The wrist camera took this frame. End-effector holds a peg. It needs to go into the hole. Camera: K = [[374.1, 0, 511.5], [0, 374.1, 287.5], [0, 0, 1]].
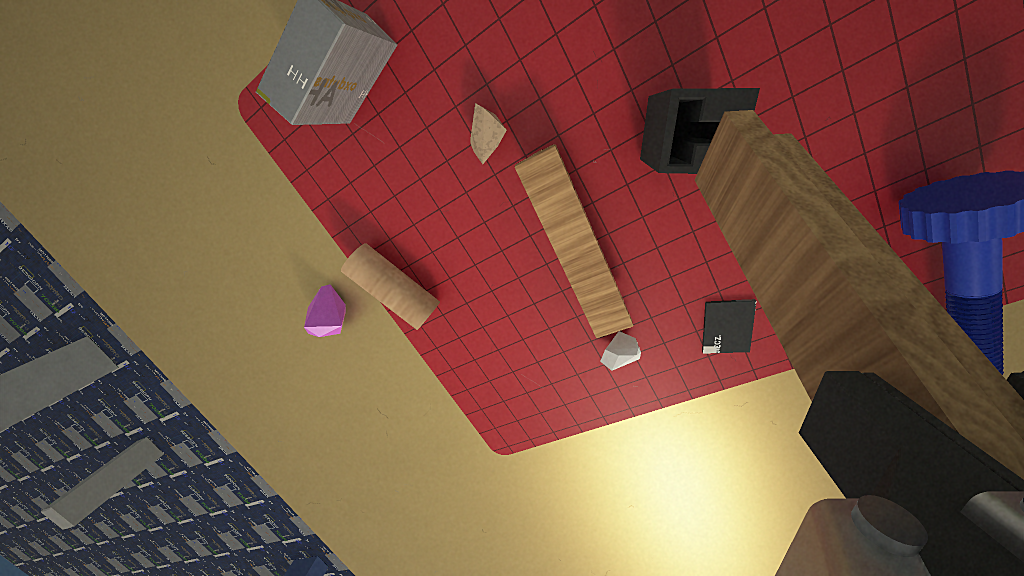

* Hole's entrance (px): [706, 133]
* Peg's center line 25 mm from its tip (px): [791, 209]
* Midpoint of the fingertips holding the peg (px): [921, 403]
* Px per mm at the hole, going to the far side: 3.0
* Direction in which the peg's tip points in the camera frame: [-0.05, -0.80, 0.59]
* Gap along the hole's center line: 32.2 mm
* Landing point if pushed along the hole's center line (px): [708, 138]
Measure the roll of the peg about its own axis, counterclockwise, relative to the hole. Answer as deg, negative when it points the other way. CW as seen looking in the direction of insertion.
0
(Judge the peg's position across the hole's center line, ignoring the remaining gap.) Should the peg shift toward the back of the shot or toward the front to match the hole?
Toward the front
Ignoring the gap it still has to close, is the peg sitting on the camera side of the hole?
No
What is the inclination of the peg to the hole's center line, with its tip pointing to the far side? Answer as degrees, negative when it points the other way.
-17
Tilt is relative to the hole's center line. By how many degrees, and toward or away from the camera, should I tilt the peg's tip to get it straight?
17 degrees, away from the camera.
